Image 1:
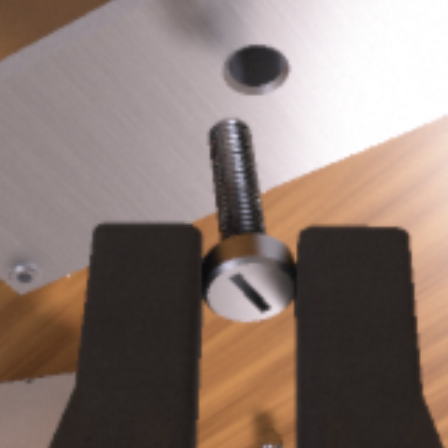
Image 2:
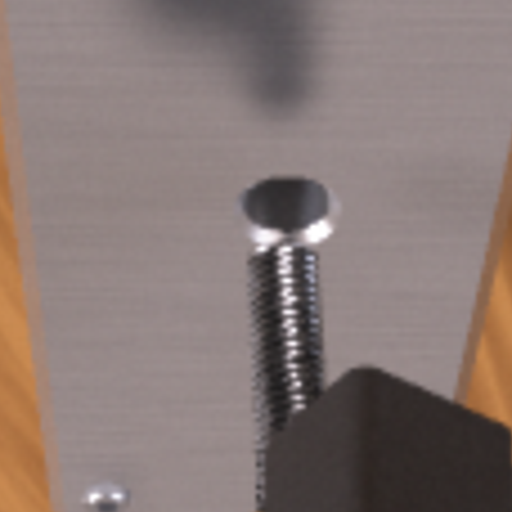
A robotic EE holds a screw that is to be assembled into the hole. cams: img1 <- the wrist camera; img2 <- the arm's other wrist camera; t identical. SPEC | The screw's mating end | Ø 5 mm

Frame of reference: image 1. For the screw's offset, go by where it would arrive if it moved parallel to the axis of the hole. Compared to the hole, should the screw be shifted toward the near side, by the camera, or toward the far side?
Toward the near side, 2 mm.

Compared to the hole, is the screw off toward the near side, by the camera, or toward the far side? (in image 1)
Toward the far side, 2 mm.

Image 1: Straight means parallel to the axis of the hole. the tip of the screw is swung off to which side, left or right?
left

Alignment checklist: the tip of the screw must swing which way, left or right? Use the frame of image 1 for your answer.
right

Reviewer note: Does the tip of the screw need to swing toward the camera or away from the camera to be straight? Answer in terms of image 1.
The tip needs to swing 4° toward the camera.

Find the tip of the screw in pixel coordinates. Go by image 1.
(229, 134)

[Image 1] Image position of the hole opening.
(255, 70)

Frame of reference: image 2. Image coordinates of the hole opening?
(286, 212)

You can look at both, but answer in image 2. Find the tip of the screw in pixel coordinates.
(282, 259)

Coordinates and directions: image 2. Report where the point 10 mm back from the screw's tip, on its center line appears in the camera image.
(289, 389)

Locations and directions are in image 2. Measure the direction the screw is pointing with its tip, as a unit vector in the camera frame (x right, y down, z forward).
[-0.02, -0.90, 0.43]

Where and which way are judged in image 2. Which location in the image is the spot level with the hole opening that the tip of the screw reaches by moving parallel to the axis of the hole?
(281, 173)

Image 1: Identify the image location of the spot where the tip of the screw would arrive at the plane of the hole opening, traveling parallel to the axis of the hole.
(227, 88)
